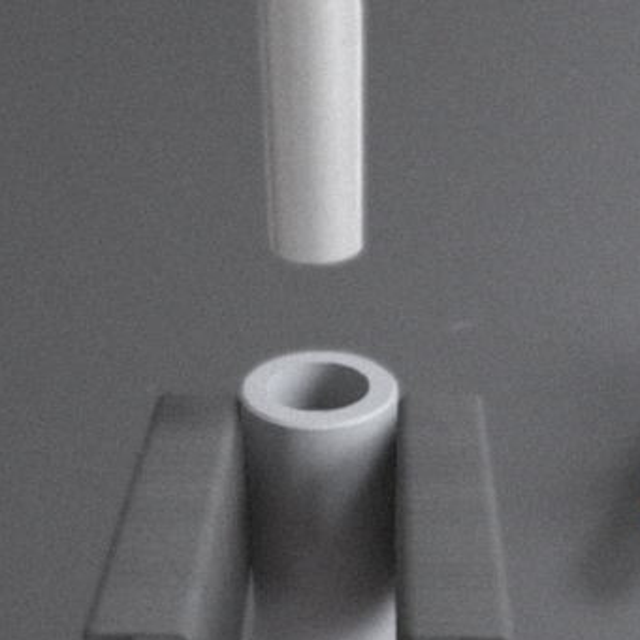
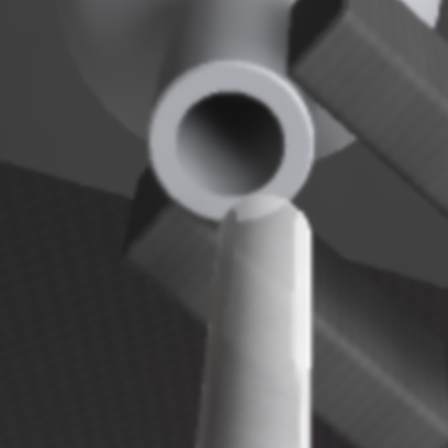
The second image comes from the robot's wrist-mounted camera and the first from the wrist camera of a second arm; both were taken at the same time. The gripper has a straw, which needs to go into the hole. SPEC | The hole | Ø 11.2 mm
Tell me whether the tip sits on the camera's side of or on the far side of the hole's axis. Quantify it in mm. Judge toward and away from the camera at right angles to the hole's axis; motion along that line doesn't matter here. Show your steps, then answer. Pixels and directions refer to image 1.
Image 1: tip at (315, 245), hole at (318, 385)
Image 2: tip at (264, 238), hole at (230, 144)
Let g be the gap along the axis, d the offset away from image 1's camera, and s the offset to the right in image 1
s ≈ 0.1 mm
In image 1 it looks 13.5 mm out along the axis: 0.88 g + 0.48 d = 13.5
In image 2 it looks 4.1 mm across the axis (right is positive): -0.85 d + 0.52 s = 4.1
Solving: g = 17.9 mm, d = -4.8 mm
=> Camera's side, 4.8 mm
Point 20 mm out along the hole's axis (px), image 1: (313, 207)
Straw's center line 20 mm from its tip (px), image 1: (309, 29)
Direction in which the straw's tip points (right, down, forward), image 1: [0.01, 0.83, 0.56]
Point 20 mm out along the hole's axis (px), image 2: (223, 217)
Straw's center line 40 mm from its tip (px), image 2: (253, 430)
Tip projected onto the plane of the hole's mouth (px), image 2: (268, 172)
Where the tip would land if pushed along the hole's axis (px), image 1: (319, 407)
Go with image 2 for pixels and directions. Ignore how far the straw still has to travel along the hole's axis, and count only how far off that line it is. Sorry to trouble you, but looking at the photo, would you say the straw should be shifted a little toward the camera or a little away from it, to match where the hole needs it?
toward
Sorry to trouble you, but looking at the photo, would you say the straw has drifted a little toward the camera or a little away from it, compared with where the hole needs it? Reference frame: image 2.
away
